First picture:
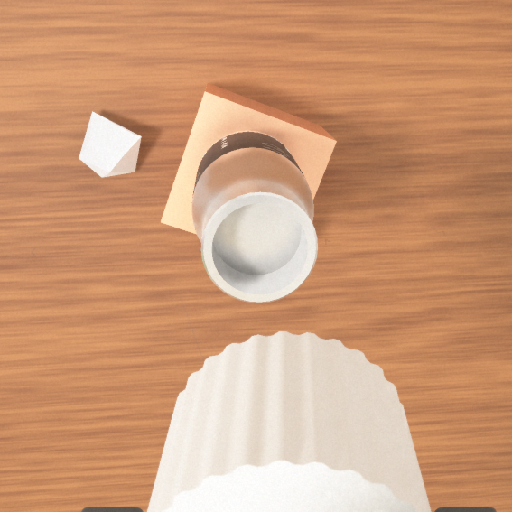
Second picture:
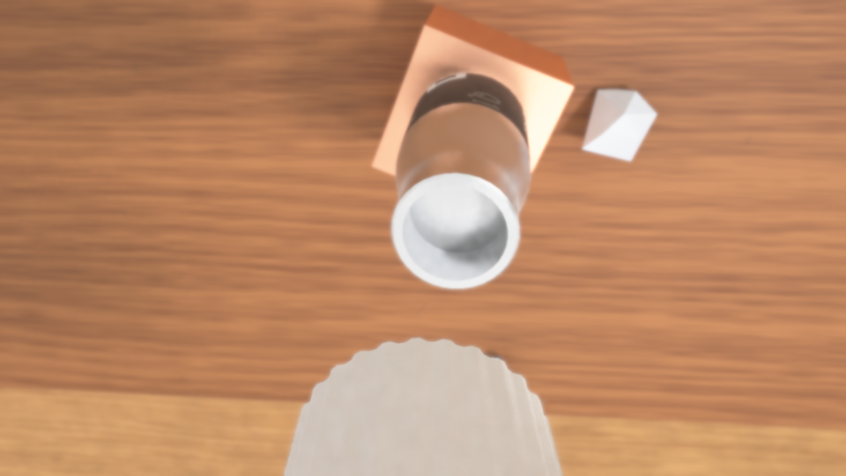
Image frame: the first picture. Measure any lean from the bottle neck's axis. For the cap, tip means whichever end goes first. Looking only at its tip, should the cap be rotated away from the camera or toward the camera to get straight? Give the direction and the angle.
Away from the camera, 4°
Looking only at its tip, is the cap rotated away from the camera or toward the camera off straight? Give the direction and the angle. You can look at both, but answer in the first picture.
Toward the camera, 4°
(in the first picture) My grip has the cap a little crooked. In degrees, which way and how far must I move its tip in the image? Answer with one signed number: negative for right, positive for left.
6°
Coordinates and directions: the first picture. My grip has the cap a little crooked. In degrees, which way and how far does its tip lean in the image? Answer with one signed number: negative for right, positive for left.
-6°
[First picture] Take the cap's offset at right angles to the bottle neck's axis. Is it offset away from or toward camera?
Away
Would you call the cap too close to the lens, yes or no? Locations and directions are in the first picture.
No
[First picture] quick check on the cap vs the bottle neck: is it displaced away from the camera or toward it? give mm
away from the camera, 4.8 mm
